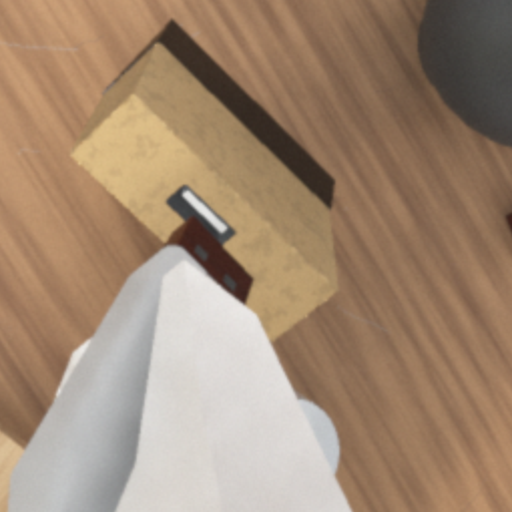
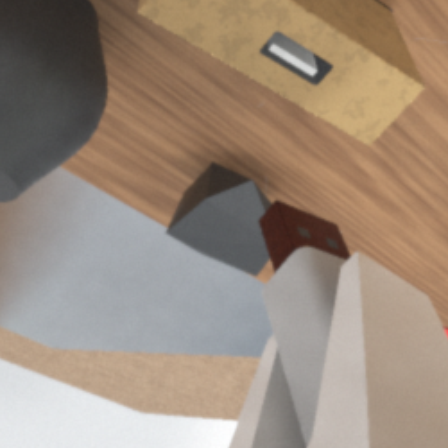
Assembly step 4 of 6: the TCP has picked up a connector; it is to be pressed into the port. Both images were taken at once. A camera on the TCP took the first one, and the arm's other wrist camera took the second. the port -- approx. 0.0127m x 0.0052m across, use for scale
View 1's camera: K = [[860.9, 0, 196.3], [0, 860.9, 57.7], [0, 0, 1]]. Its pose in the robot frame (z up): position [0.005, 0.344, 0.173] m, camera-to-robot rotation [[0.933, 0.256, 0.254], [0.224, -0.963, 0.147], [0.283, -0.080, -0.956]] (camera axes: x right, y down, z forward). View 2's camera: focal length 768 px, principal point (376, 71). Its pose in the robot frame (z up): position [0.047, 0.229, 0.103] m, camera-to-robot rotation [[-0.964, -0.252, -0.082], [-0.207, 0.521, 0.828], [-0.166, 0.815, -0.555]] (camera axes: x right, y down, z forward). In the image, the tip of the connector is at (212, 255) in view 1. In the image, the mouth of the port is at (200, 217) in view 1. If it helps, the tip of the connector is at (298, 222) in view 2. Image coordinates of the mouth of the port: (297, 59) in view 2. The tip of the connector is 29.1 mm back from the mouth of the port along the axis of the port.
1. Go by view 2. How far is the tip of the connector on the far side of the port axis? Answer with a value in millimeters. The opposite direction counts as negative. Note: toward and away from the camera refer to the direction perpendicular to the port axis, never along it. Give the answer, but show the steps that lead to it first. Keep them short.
View 2: tip at (298, 222), port at (297, 59)
View 1: tip at (212, 255), port at (200, 217)
Let g be the gap along the axis, d the offset away from view 2's camera, and s the offset to the right in view 2
s ≈ -4.4 mm
In view 2 it looks 23.5 mm out along the axis: 0.53 g + 0.85 d + 0.03 s = 23.5
In view 1 it looks 4.7 mm out along the axis: 0.47 g - 0.87 d + 0.16 s = 4.7
Solving: g = 29.2 mm, d = 9.6 mm
Answer: 9.6

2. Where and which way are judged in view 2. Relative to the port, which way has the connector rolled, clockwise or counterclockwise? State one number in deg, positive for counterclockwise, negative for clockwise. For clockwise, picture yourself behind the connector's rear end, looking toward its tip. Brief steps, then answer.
Across its tip, its midline runs from (289, 233) to (307, 211)
Matched to the port, that would run from (289, 233) to (307, 211)
So it's rolled about 0°
Answer: 0

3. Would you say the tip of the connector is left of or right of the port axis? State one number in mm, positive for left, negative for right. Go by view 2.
4.4

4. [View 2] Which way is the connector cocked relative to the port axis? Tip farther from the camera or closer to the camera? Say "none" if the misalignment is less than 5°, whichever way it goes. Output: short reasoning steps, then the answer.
If it were straight, the connector would be seen about 44° from end-on
It's seen about 45° from end-on
Its rear end leans 45 - 44 = 1° farther from the camera, so its tip points closer to the camera
Answer: none

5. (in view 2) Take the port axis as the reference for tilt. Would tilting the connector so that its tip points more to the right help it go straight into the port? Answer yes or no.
yes

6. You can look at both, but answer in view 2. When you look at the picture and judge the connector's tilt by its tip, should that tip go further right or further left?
The tip should go further right.
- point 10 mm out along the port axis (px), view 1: (195, 246)
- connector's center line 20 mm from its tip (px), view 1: (174, 342)
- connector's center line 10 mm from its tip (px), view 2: (316, 271)
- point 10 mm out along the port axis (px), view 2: (303, 91)
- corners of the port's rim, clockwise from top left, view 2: (276, 29), (334, 66), (316, 86), (258, 51)
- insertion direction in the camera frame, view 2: [-0.19, -0.53, 0.83]
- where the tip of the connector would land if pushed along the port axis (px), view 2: (280, 109)
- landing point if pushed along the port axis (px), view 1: (225, 165)
